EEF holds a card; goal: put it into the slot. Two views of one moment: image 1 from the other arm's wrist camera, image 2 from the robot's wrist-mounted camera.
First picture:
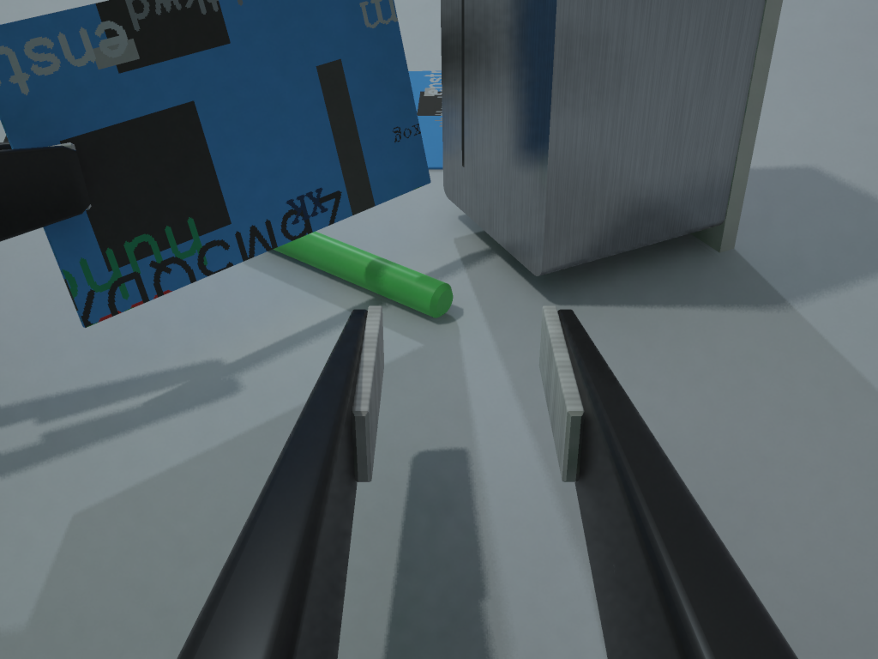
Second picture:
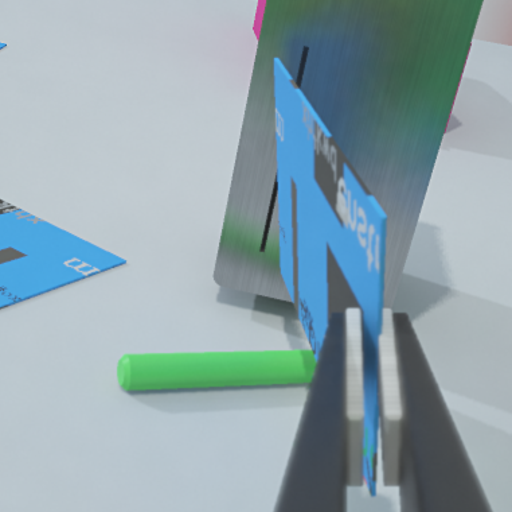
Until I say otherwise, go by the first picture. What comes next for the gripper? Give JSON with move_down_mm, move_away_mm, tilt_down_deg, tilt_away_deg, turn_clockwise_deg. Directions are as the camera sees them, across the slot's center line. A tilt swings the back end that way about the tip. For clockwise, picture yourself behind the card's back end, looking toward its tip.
{"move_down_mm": 0.0, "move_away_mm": 0.0, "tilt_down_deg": -6, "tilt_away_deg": 14, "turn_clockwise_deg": 14}
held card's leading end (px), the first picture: (407, 67)
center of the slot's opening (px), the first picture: (463, 57)
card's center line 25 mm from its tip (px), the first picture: (315, 97)
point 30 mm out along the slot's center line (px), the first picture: (341, 78)
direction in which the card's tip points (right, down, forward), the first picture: [0.75, -0.40, 0.52]
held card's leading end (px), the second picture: (279, 171)
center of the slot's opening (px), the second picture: (282, 154)
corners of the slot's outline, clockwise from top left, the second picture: (302, 50), (308, 51), (265, 249), (260, 248)
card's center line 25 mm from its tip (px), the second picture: (300, 214)
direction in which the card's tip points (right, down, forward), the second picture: [-0.25, -0.52, 0.82]
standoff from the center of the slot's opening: 14.2 mm
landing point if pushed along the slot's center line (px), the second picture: (282, 154)
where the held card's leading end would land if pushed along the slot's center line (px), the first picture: (463, 57)
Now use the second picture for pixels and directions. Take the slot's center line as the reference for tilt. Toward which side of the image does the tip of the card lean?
Left
